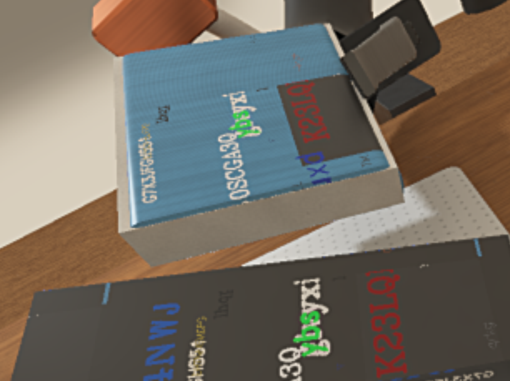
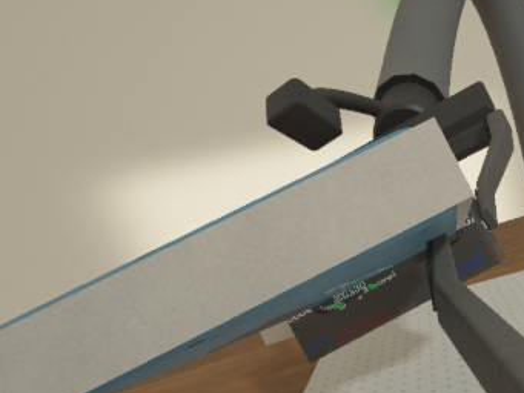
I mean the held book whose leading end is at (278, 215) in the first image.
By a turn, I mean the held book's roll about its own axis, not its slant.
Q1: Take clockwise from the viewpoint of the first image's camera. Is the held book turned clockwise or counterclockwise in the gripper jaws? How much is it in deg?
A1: 20.5° clockwise
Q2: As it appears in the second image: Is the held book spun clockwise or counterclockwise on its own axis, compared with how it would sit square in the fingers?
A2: Counterclockwise
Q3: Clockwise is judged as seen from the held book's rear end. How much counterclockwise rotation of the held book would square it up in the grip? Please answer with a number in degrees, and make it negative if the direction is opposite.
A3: -20.5
